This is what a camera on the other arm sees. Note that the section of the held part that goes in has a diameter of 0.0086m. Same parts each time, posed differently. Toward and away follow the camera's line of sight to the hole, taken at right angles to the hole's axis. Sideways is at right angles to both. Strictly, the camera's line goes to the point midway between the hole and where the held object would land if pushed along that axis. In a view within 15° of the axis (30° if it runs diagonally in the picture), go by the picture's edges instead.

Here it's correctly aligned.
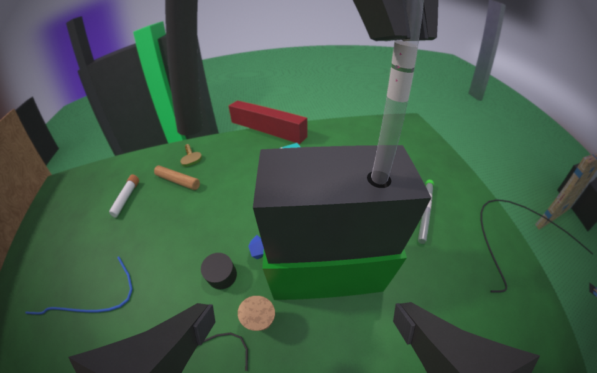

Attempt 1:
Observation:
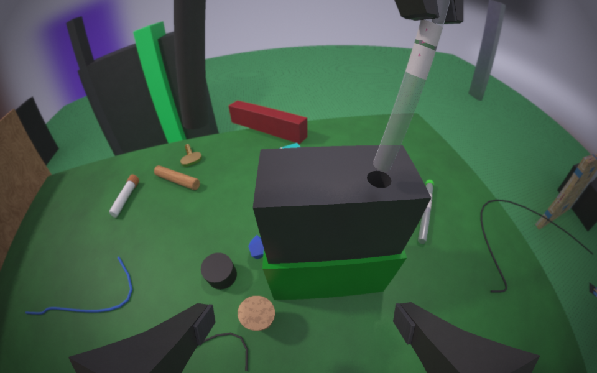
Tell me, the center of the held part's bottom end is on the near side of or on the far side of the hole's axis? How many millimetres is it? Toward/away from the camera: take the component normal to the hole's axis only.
Near side, 3.9 mm
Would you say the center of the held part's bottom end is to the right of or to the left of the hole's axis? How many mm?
Left, 0.5 mm
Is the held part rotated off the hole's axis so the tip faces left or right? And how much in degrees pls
Left, 8°
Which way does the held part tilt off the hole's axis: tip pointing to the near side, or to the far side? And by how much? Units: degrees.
Near side, 10°
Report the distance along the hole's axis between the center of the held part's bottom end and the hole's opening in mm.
10.9 mm

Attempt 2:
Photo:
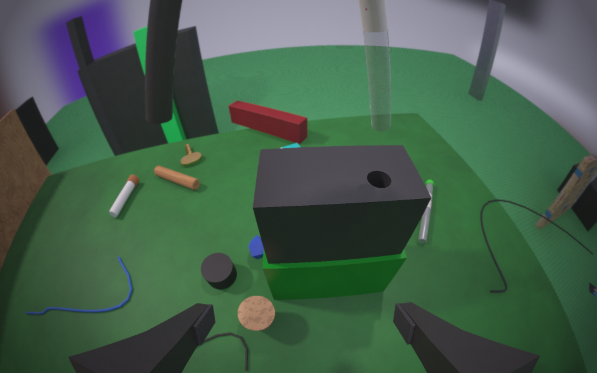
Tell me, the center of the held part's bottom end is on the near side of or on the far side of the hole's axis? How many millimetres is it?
Far side, 3.5 mm
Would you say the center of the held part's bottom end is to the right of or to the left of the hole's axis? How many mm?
Left, 4.6 mm
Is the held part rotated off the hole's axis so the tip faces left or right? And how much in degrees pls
Right, 9°
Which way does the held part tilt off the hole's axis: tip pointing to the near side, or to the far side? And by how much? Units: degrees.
Far side, 11°
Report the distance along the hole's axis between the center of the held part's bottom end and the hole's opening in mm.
27.4 mm

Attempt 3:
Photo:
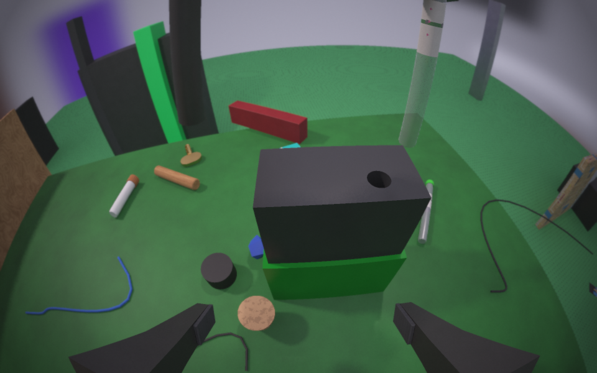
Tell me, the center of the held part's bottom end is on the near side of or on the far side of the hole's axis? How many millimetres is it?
Far side, 9.9 mm
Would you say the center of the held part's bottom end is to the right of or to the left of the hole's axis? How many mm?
Right, 8.4 mm
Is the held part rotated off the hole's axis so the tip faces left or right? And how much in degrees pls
0°
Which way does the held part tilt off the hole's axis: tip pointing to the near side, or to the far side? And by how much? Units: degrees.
0°
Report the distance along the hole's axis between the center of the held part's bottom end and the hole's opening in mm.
18.5 mm

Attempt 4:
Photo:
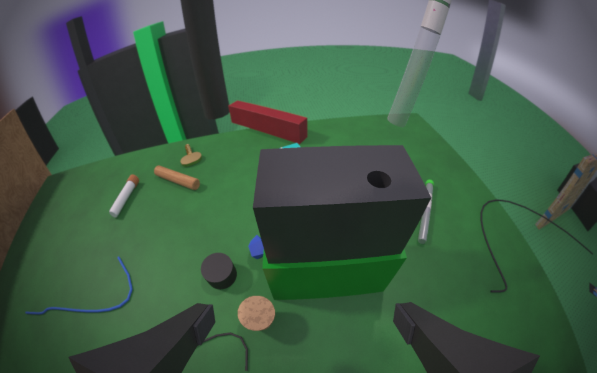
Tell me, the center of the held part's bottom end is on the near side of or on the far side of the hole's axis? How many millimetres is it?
Far side, 5.8 mm
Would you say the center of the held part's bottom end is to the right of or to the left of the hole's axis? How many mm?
Right, 1.4 mm
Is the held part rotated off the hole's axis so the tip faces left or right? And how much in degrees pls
Left, 10°
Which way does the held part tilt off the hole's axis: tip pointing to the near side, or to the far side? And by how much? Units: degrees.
Near side, 12°
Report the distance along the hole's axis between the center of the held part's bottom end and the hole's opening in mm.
29.4 mm

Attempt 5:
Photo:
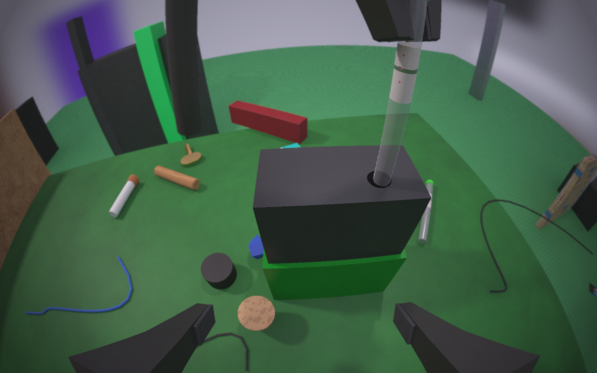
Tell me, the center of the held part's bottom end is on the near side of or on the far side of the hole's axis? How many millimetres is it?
Near side, 1.0 mm
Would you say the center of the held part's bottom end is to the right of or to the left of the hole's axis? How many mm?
Right, 1.2 mm
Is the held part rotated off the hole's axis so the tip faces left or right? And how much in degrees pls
0°
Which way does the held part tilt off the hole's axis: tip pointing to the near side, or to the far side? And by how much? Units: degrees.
0°
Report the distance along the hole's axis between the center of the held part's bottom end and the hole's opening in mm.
0.2 mm

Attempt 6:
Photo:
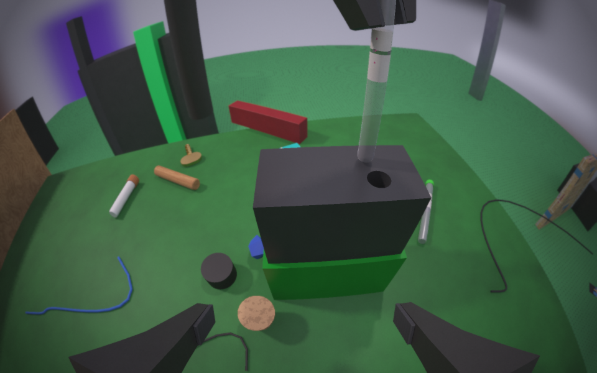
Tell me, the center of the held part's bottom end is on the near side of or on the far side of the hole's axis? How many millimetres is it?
Far side, 11.2 mm
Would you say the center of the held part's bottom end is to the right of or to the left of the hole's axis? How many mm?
Left, 9.5 mm
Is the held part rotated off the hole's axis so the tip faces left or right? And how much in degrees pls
0°
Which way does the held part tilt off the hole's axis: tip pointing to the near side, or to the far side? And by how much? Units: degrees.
0°
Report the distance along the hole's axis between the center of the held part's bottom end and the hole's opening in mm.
2.4 mm

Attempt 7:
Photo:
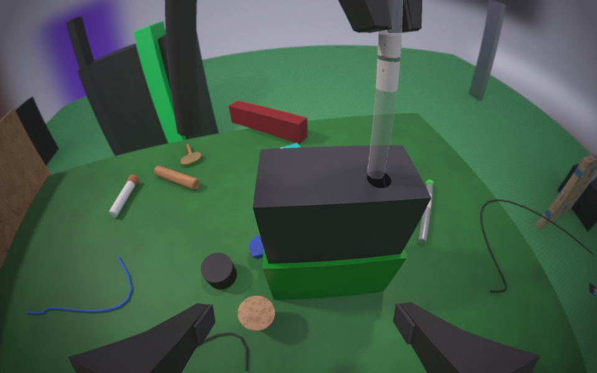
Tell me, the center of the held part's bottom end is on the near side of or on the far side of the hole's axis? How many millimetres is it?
Far side, 0.5 mm
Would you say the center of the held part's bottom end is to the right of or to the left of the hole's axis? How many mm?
Left, 2.4 mm
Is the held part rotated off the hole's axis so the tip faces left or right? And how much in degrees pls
Right, 3°
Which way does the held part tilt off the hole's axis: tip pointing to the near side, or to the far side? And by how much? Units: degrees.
Near side, 3°
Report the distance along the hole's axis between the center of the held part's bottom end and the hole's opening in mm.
2.1 mm
